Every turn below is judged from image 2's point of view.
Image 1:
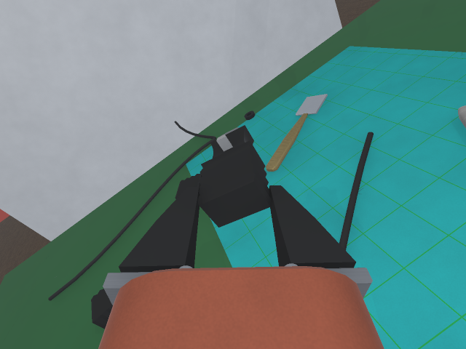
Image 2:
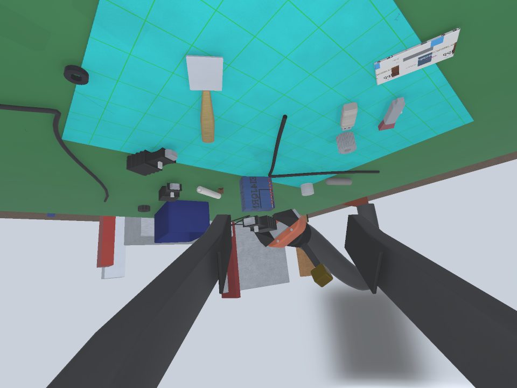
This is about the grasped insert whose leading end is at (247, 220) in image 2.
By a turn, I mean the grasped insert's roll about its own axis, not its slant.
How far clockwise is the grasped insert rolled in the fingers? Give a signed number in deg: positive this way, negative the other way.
29

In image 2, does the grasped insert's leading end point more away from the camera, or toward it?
toward
